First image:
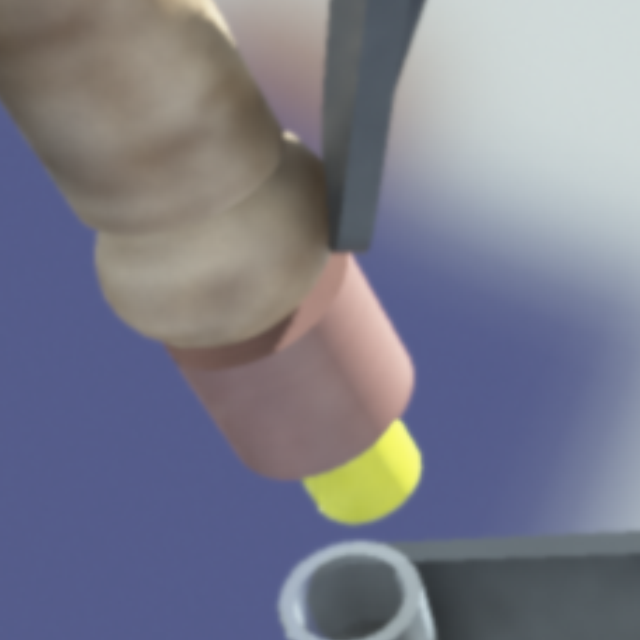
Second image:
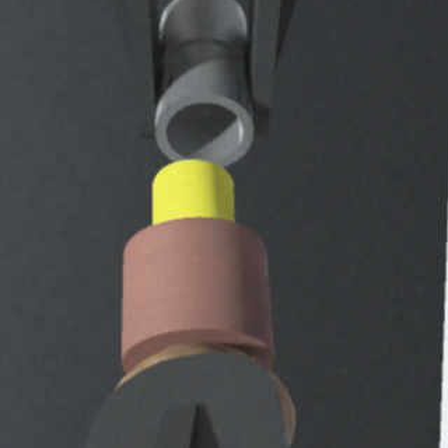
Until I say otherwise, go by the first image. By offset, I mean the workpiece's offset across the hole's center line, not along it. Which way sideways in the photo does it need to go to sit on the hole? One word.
left
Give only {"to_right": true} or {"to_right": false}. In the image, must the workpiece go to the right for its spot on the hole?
{"to_right": false}
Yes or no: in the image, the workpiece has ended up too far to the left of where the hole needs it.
No
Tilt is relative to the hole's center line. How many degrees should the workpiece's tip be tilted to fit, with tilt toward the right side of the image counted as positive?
-11°
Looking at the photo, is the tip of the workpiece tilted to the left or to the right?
To the right.
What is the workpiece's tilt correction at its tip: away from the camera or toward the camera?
The tip needs 3° away from the camera.
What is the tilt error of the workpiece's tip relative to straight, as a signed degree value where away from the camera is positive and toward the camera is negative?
-3°
